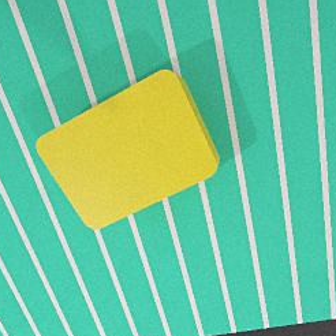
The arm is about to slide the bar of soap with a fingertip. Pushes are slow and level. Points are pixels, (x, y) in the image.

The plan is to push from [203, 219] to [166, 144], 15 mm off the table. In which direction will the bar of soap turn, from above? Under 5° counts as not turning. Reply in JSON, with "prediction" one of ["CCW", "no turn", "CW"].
{"prediction": "CCW"}
